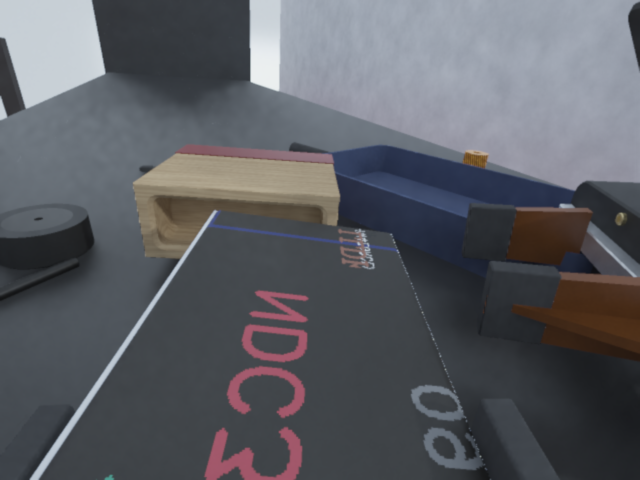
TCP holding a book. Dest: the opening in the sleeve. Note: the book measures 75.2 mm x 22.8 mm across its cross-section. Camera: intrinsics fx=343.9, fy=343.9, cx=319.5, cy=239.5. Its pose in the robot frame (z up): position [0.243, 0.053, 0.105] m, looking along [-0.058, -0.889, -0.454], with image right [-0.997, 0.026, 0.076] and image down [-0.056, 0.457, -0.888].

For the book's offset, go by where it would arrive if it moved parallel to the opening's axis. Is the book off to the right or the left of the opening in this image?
The right
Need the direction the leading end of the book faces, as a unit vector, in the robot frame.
[-0.02, -1.00, 0.02]
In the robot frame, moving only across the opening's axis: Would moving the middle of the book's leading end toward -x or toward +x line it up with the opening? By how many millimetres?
+x, 29 mm
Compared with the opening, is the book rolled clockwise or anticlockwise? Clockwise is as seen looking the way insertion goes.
Clockwise
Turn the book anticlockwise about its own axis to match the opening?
Yes
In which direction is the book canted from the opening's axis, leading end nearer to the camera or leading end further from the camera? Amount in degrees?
Nearer, 1°
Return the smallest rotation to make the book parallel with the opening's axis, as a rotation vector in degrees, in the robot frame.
[1, 0, 1]
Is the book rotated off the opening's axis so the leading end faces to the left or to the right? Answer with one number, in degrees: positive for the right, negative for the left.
1
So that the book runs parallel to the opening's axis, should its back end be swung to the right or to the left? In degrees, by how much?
Right, 1°
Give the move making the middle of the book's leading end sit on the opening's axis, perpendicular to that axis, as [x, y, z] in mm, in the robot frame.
[29.3, 0.0, 0.2]
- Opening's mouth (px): [239, 228]
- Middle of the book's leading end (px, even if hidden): [302, 244]
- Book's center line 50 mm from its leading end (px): [295, 324]
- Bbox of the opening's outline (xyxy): [150, 198, 323, 254]
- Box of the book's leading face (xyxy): [215, 210, 392, 274]
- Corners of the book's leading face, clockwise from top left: [215, 210], [392, 234], [381, 274], [215, 254]
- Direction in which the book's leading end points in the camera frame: [0.00, -0.47, 0.88]
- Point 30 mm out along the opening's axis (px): [224, 261]
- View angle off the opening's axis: 28°
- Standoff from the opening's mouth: 12 mm
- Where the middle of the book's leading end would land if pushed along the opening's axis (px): [303, 232]
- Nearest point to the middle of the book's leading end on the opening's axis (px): [233, 240]
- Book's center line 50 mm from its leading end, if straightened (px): [299, 322]
